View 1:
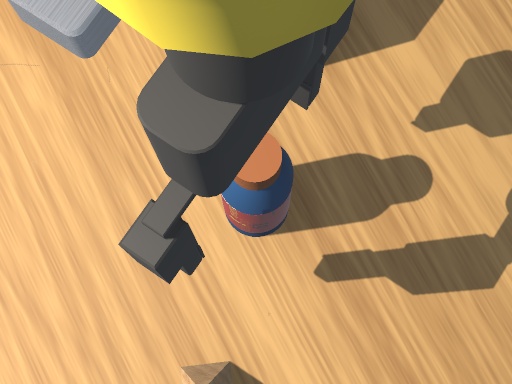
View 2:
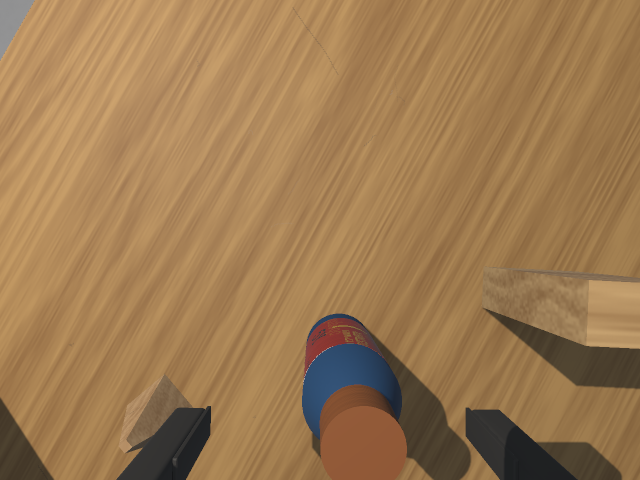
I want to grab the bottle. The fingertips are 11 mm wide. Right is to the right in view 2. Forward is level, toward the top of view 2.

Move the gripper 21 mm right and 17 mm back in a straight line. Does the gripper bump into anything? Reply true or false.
false
